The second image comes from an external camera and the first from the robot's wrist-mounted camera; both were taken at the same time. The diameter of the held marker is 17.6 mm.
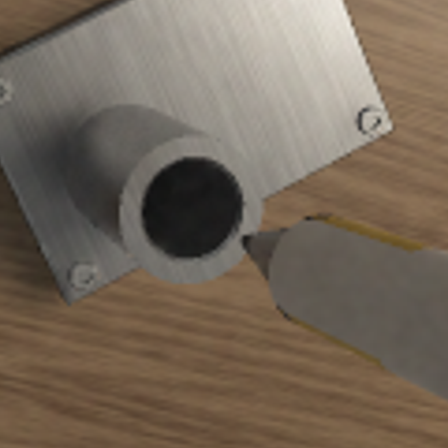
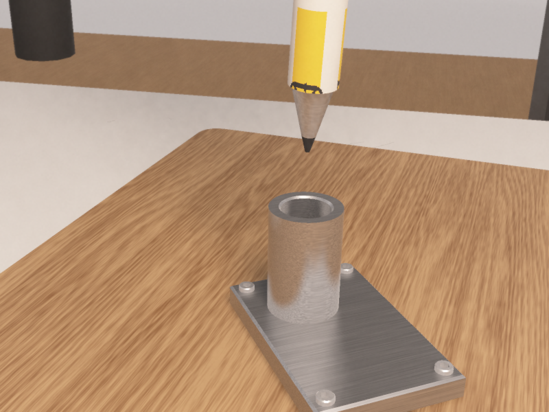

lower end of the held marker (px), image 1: [244, 240]
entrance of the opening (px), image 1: [192, 210]
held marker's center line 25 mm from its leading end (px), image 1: [319, 271]
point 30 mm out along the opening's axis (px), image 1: [253, 250]
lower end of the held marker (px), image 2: [307, 151]
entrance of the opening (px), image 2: [306, 206]
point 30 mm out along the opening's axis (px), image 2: [308, 129]
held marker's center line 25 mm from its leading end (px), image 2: [313, 85]
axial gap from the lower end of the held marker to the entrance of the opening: 22 mm
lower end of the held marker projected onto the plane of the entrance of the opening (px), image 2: [305, 208]
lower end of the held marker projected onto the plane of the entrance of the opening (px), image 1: [199, 211]

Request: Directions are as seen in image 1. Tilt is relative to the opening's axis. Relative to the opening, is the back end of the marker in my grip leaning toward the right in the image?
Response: Yes

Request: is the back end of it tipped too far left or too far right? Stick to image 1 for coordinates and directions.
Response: right

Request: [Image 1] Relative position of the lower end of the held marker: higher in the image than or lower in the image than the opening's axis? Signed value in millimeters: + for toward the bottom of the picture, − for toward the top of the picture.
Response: 0

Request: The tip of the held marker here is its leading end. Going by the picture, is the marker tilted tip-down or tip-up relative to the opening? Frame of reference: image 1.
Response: tip-down

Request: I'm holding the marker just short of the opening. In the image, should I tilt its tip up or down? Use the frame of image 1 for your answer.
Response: Up

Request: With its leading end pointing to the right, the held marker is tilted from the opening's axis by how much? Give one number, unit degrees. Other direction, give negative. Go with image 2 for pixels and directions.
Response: -3

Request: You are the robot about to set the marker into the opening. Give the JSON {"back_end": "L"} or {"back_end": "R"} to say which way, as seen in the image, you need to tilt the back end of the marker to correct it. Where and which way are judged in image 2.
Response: {"back_end": "L"}

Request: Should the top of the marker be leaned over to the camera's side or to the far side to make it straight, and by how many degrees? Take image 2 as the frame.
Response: To the far side, 5 degrees.

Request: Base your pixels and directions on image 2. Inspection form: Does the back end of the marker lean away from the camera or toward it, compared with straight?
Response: The back end leans 5° toward the camera.
